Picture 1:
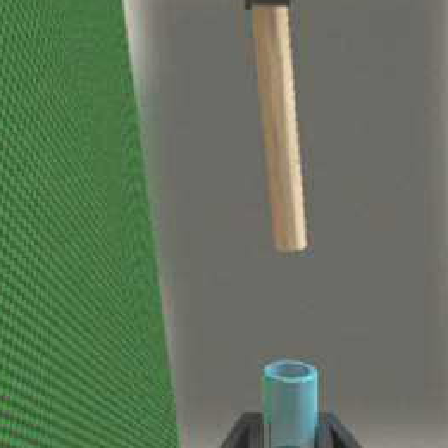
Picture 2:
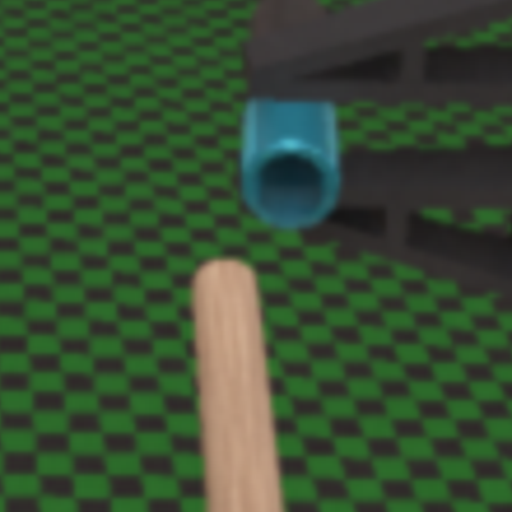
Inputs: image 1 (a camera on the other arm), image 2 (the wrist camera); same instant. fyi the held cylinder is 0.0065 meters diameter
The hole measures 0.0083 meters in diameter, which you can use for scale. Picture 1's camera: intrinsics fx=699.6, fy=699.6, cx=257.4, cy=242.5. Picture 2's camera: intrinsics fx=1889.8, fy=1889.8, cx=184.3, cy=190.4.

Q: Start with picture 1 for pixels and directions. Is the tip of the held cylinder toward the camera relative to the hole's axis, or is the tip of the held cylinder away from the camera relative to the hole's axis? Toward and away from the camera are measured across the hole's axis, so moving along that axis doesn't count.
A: away
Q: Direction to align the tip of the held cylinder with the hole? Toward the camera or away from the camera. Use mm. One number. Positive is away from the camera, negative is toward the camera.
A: -6.7
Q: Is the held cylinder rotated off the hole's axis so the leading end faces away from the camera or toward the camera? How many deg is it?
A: away, 5°
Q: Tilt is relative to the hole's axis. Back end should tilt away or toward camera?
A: away
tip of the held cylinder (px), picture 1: [290, 246]
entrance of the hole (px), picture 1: [289, 370]
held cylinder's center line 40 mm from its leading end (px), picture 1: [272, 44]
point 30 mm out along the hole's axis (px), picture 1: [290, 223]
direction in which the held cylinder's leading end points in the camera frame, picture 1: [0.10, 0.96, 0.28]
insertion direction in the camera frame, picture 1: [0.00, 0.98, 0.19]
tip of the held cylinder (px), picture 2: [224, 286]
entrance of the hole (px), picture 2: [290, 187]
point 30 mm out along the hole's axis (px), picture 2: [291, 321]
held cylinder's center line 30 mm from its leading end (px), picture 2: [242, 481]
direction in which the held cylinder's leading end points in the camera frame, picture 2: [-0.03, -0.53, 0.85]
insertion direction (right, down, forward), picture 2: [0.05, -0.44, 0.90]
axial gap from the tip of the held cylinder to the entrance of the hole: 24.2 mm
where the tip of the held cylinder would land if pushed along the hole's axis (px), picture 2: [230, 182]
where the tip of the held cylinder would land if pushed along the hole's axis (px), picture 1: [289, 358]
